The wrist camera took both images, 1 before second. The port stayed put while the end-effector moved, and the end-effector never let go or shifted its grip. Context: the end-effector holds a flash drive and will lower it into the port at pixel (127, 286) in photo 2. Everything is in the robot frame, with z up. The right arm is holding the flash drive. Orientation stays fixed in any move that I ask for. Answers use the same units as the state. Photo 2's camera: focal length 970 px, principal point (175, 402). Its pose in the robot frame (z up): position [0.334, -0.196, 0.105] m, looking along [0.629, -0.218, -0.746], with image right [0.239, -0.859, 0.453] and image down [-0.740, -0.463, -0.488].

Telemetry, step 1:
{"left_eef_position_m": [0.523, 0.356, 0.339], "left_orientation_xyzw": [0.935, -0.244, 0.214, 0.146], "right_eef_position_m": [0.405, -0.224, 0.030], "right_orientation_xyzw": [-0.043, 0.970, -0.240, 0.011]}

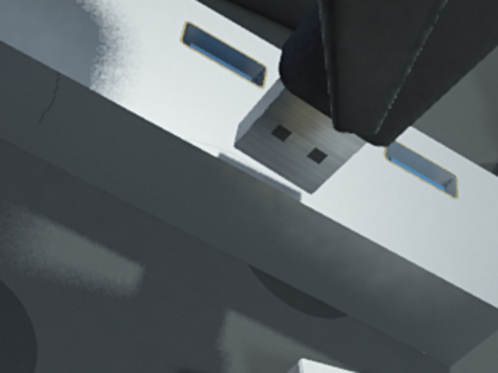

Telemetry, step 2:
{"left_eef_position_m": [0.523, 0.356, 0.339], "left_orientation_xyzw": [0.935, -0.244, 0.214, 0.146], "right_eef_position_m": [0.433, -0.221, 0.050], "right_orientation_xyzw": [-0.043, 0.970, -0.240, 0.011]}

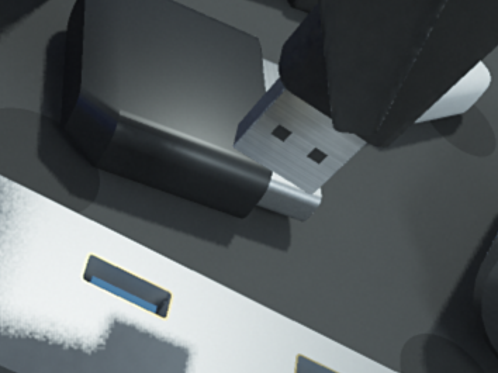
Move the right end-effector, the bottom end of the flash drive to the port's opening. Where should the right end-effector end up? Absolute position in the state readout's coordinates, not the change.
[0.424, -0.214, 0.028]

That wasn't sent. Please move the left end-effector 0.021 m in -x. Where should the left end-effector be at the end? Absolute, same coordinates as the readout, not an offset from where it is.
[0.502, 0.356, 0.339]

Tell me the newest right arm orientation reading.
[-0.043, 0.970, -0.240, 0.011]
